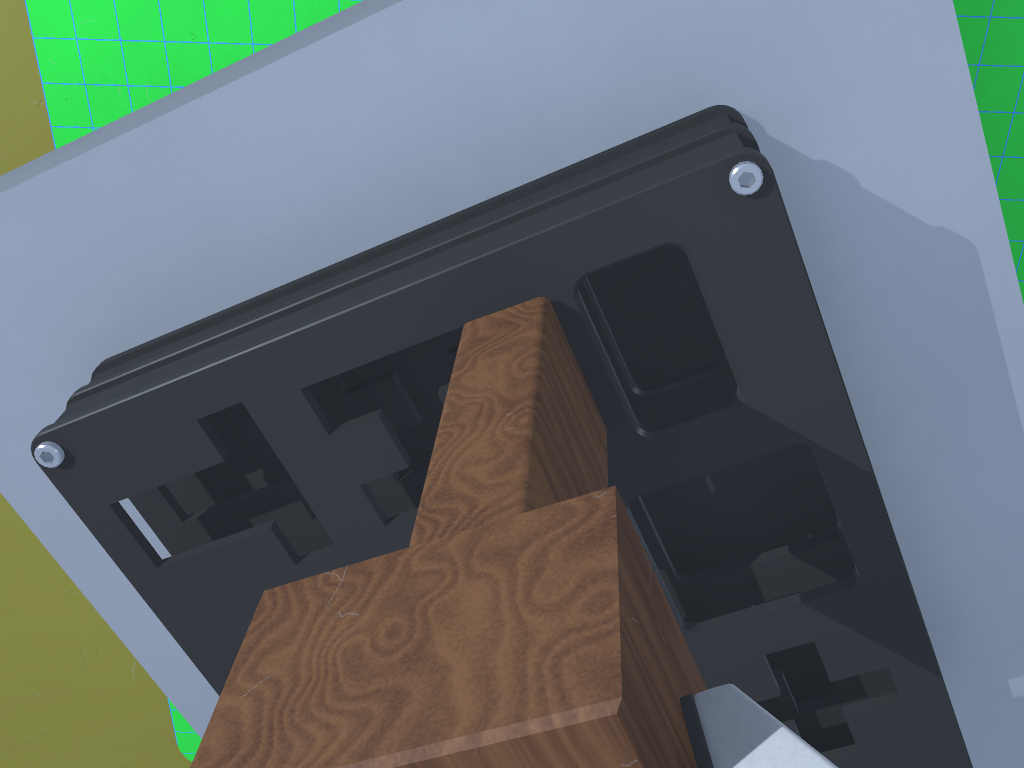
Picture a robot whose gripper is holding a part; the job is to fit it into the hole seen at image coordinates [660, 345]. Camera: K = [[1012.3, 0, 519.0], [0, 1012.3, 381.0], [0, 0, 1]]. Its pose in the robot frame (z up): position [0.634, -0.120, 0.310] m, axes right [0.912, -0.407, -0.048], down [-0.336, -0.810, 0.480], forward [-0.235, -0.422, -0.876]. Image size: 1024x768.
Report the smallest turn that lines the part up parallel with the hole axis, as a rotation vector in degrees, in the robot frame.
[-1, 1, 0]
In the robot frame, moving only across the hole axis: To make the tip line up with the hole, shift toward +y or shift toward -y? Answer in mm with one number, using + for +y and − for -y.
-2.8
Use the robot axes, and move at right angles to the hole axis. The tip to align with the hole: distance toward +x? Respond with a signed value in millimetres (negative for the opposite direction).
28.7
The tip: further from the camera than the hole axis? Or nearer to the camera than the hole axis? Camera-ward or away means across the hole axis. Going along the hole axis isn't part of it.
Further
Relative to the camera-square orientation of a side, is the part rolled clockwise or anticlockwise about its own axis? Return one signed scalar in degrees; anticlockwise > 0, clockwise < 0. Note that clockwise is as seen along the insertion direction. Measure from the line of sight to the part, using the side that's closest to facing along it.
27
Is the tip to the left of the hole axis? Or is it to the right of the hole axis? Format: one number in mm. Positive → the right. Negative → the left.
-27.9
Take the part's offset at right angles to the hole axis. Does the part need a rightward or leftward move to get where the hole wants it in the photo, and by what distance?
Rightward, 27.9 mm
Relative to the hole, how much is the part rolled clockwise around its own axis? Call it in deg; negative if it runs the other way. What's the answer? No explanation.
1
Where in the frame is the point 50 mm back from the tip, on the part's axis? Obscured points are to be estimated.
(523, 517)
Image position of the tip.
(536, 381)
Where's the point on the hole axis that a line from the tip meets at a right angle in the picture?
(661, 348)
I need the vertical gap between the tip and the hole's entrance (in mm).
1.5 mm
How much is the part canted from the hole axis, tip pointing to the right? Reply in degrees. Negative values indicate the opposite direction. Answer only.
1
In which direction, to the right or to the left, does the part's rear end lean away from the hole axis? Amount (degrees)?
Left, 1 degree
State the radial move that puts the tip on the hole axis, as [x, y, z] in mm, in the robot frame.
[28.7, -2.8, 0.0]
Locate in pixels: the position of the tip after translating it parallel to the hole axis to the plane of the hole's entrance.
(536, 378)
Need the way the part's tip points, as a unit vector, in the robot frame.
[0.02, 0.01, -1.00]
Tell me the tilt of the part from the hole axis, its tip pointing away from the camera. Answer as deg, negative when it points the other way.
-1
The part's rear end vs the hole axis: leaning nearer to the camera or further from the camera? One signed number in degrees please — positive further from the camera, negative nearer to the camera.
1
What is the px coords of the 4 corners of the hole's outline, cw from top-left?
(572, 283), (681, 241), (744, 403), (642, 438)
